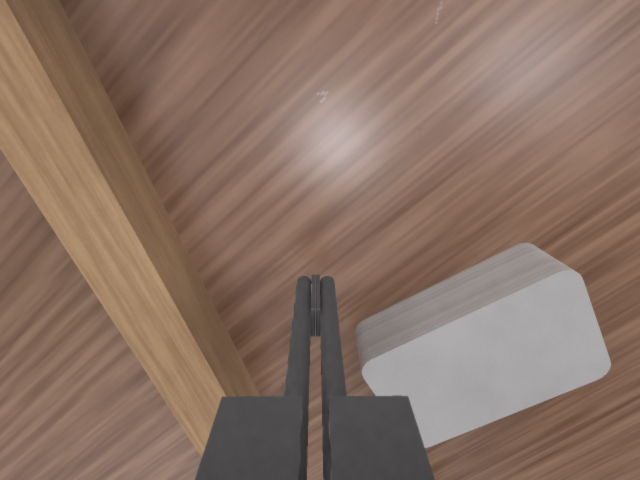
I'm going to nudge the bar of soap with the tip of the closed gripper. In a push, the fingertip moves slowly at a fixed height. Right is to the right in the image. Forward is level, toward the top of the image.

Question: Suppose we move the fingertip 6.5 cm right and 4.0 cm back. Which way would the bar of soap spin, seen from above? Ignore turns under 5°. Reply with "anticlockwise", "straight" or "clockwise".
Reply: anticlockwise

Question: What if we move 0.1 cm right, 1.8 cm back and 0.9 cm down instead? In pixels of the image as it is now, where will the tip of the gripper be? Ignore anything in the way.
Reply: (318, 316)

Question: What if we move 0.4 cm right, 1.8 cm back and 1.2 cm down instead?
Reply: (325, 311)

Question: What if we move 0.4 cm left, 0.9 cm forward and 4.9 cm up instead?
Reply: (292, 370)

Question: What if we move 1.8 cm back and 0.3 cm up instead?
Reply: (315, 335)
